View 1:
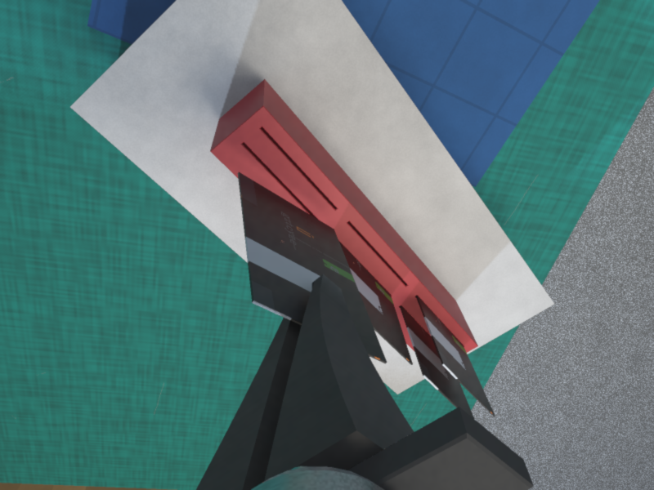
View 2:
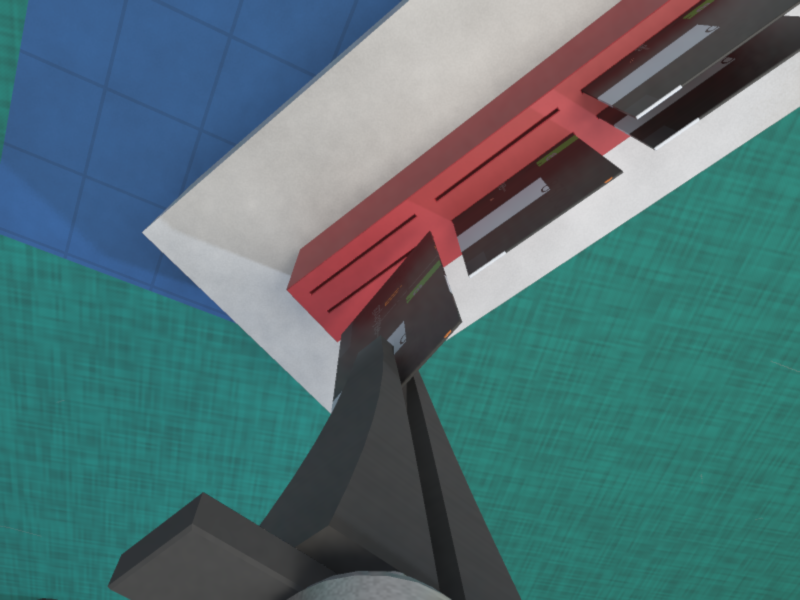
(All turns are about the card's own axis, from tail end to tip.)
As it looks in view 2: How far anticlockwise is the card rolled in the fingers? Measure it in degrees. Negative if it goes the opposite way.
6.6
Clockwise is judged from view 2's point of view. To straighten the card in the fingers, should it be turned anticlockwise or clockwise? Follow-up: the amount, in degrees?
6.6 deg clockwise
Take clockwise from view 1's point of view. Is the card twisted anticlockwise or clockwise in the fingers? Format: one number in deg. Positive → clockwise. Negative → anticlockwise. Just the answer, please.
-6.6
